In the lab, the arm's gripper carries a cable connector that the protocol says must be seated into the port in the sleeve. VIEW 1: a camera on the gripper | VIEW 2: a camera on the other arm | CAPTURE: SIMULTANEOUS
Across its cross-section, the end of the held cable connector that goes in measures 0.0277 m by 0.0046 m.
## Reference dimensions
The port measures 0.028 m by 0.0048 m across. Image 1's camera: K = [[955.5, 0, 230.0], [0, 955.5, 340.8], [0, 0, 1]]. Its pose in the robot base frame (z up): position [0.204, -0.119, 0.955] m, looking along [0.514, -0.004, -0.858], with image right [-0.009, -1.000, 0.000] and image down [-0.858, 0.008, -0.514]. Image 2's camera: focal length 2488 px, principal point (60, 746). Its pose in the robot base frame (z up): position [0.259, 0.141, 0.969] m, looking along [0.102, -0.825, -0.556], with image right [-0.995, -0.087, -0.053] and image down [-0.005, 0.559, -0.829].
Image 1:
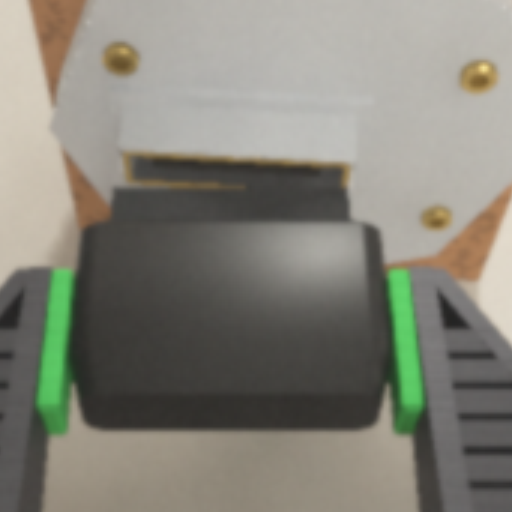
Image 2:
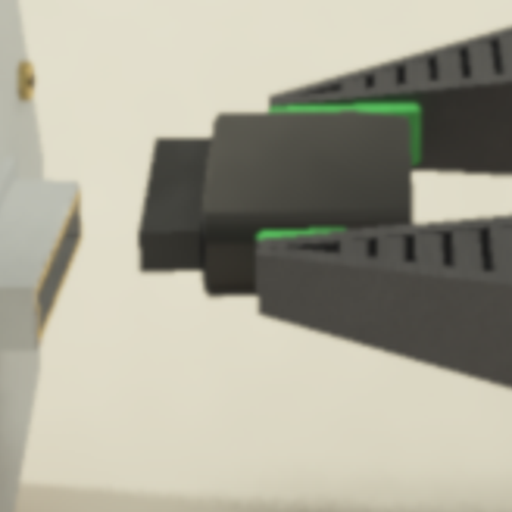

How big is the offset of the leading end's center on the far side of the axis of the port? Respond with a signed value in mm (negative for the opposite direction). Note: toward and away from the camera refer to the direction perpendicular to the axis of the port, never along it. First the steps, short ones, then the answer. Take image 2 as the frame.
Image 2: leading end at (147, 203), port at (60, 263)
Image 1: leading end at (230, 198), port at (236, 173)
Let g be the gap along the axis, d the offset away from image 2's camera, and s the offset downward in image 2
s ≈ -6.7 mm
In image 2 it looks 9.5 mm out along the axis: 0.98 g + 0.17 d = 9.5
In image 1 it looks -0.4 mm across the axis (right is positive): 0.94 d - 0.33 s = -0.4
Solving: g = 10.2 mm, d = -2.8 mm
So: -2.8
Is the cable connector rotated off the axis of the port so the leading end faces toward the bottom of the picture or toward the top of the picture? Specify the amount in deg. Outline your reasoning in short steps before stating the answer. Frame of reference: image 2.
Leading end at (147, 203)
20 mm back along its center line: (329, 199)
If it were straight, that would be at (329, 205)
The difference has a component of 6.0 px toward the top of the picture
At about 9.39 px/mm, that's 6.0 / 9.39 = 0.6 mm
Its rear end leans asin(0.6 / 20) = 2° that way, so its leading end points toward the bottom of the picture
So: down, 2°
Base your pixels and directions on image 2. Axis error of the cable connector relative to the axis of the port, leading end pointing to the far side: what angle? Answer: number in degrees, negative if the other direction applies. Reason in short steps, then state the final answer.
If it were straight, the cable connector would be seen about 82° from end-on
It's seen about 86° from end-on
Its rear end leans 86 - 82 = 4° to the far side, so its leading end points to the near side
So: -4
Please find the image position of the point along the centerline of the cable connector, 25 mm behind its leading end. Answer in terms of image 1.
(230, 381)
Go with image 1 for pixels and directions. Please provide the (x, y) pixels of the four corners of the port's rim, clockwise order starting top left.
(128, 155), (344, 166), (341, 191), (132, 179)
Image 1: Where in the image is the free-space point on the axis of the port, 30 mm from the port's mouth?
(218, 372)
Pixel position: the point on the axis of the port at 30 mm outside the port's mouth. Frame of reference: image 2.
(327, 267)
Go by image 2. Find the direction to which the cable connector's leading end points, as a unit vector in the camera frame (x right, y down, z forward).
[-0.99, -0.01, 0.11]
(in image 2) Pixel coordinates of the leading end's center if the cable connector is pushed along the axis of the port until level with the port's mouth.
(56, 201)
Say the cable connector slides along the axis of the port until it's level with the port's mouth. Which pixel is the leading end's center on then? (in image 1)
(236, 134)
